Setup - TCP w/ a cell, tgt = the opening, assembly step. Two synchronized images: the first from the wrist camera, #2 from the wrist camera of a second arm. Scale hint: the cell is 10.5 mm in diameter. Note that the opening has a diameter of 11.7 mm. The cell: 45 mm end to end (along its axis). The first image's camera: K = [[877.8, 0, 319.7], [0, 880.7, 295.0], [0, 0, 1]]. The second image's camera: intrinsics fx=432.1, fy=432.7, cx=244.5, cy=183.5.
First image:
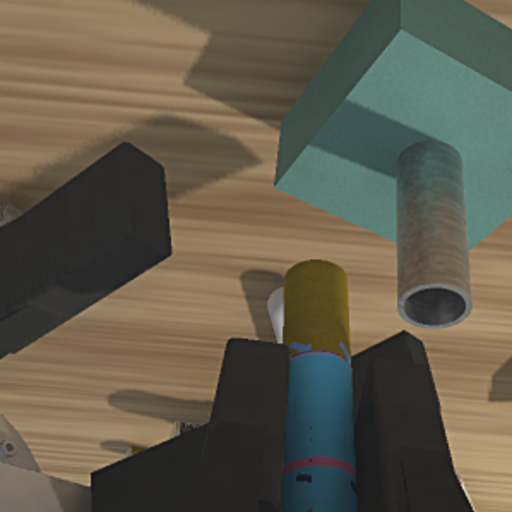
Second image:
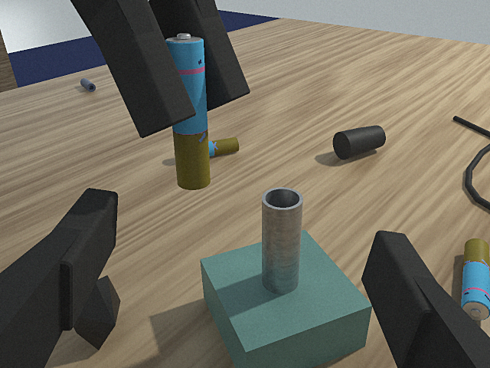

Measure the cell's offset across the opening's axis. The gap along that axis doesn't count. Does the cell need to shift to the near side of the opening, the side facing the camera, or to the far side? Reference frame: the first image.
far

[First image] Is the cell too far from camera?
No

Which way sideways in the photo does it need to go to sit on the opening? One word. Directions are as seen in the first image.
right

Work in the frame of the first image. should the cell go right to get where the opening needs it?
yes

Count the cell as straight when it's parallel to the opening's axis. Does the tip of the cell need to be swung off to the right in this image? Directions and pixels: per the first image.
Yes.

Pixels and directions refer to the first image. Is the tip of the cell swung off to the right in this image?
No.
